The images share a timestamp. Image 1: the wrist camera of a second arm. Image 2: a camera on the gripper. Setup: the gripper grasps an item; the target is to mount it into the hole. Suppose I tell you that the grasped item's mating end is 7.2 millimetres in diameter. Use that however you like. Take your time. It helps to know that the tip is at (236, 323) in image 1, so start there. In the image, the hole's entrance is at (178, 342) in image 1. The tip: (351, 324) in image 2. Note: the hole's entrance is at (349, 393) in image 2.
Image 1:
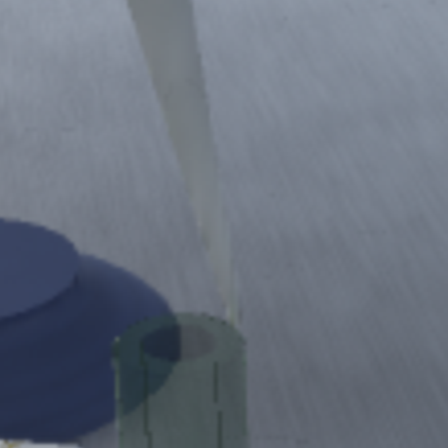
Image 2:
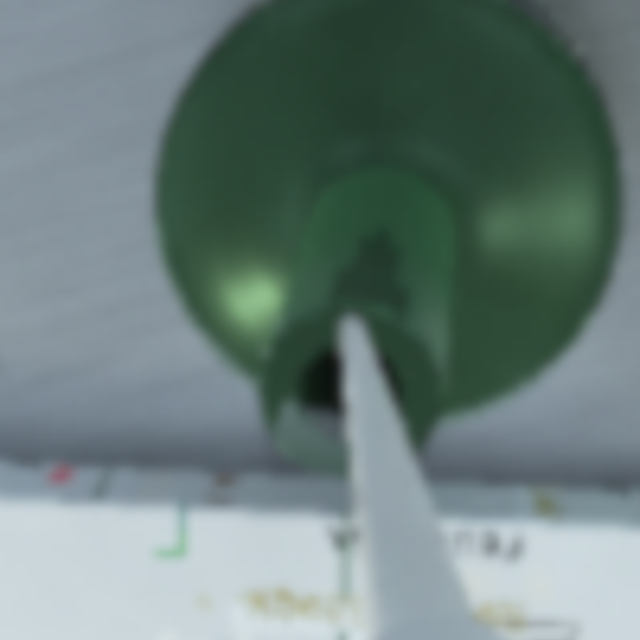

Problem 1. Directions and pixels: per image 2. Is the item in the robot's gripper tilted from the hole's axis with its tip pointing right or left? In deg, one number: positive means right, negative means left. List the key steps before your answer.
Tip at (351, 324)
30 mm back along its center line: (396, 523)
If it were straight, that would be at (320, 463)
The difference has a component of 87.5 px right
At about 15.99 px/mm, that's 87.5 / 15.99 = 5.5 mm
Its back end leans asin(5.5 / 30) = 11° that way, so its tip points left
Answer: -11
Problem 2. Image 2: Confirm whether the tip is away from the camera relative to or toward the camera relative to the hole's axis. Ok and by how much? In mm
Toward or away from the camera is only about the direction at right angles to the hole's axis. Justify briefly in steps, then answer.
Image 2: tip at (351, 324), hole at (349, 393)
Image 1: tip at (236, 323), hole at (178, 342)
Let g be the gap along the axis, d the offset away from image 2's camera, and s the offset to the right in image 2
s ≈ -1.0 mm
In image 2 it looks -5.2 mm out along the axis: 0.32 g + 0.95 d + 0.01 s = -5.2
In image 1 it looks 1.8 mm out along the axis: 0.88 g + 0.19 d - 0.44 s = 1.8
Solving: g = 2.9 mm, d = -6.5 mm
Answer: 6.5 mm toward
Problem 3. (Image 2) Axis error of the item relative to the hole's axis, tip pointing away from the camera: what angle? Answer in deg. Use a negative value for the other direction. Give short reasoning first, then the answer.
Tip at (351, 324)
30 mm back along its center line: (396, 523)
If it were straight, that would be at (320, 463)
The difference has a component of 47.2 px away from the camera
At about 14.88 px/mm, that's 47.2 / 14.88 = 3.2 mm
Its back end leans asin(3.2 / 30) = 6° that way, so its tip points toward the camera
Answer: -6
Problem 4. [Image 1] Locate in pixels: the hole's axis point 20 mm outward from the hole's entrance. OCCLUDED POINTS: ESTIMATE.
(170, 174)
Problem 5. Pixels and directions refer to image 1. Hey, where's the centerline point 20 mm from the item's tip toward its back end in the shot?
(199, 166)
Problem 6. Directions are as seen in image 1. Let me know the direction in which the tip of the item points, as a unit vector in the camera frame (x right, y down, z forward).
[0.22, 0.79, 0.57]
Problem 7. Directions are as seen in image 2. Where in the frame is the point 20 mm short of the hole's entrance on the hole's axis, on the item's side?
(331, 486)
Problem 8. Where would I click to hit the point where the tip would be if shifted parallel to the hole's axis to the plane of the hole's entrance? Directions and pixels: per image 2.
(353, 313)
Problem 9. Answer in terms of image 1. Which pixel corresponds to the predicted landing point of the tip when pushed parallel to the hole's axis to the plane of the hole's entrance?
(237, 347)
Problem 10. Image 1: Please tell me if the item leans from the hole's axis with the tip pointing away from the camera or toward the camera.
Away
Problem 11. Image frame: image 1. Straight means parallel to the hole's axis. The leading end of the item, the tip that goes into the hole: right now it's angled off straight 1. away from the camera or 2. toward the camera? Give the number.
1
